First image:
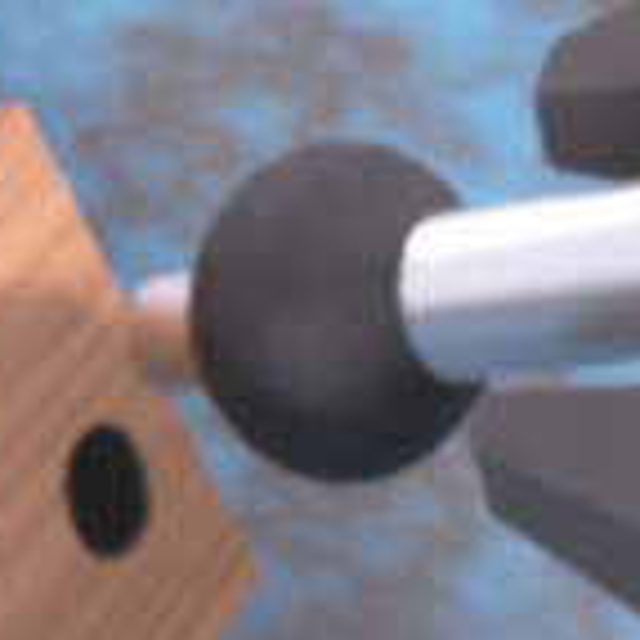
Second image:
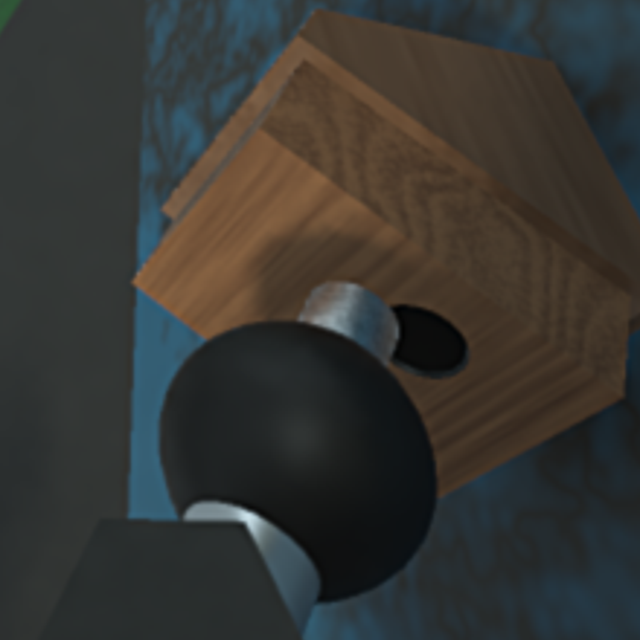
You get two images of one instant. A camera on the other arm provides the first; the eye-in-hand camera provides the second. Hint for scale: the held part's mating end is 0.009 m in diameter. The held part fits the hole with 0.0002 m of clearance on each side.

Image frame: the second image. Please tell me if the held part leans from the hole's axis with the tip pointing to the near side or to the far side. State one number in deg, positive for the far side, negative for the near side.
-2
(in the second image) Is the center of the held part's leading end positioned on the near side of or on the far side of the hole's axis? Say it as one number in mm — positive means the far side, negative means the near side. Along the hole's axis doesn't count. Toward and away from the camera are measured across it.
-8.0
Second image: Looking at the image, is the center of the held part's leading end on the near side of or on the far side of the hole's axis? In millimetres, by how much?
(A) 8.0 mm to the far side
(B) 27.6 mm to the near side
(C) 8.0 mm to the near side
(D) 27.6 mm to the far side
C
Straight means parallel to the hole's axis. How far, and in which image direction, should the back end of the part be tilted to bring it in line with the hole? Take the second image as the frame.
2° to the right
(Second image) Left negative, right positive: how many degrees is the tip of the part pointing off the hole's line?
2°
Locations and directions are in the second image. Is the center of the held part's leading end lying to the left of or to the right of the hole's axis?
Left
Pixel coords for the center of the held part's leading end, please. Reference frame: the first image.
(165, 338)
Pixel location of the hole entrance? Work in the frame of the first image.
(109, 492)
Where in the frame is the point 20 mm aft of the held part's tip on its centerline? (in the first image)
(389, 306)
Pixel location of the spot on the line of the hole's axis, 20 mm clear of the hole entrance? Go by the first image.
(330, 466)
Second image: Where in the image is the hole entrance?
(418, 342)
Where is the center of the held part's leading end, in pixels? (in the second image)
(353, 315)
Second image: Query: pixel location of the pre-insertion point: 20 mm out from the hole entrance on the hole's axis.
(367, 508)
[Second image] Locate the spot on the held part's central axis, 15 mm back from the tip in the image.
(297, 443)
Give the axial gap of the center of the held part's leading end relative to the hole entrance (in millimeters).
7.2
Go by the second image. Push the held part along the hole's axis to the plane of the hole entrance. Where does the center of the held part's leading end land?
(373, 265)
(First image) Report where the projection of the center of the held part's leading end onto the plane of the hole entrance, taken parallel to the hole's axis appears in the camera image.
(88, 350)
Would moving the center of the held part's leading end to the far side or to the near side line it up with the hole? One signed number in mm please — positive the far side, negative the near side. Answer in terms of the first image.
0.4
